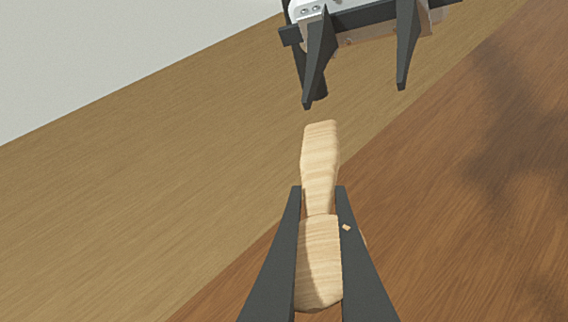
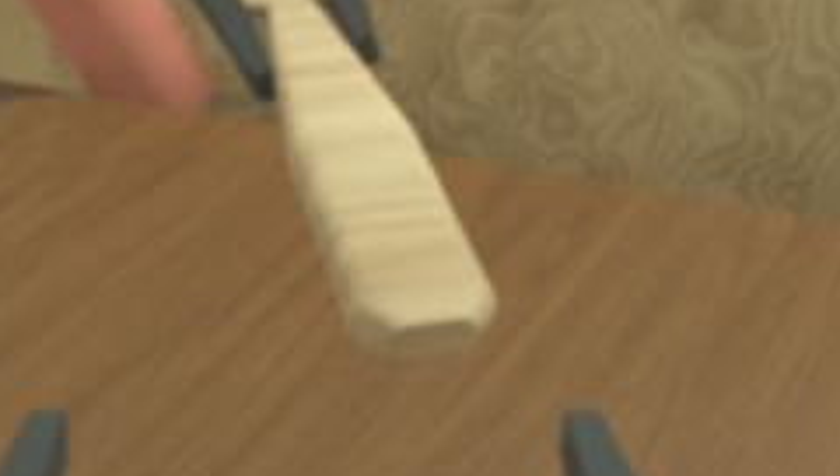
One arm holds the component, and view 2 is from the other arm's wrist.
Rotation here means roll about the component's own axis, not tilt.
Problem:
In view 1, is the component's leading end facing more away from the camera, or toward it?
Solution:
away
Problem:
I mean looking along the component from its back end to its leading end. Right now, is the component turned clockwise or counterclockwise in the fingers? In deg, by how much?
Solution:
14 degrees counterclockwise
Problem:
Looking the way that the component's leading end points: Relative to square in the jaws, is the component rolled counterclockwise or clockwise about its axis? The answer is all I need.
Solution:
counterclockwise
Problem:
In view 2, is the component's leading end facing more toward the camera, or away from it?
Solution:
toward
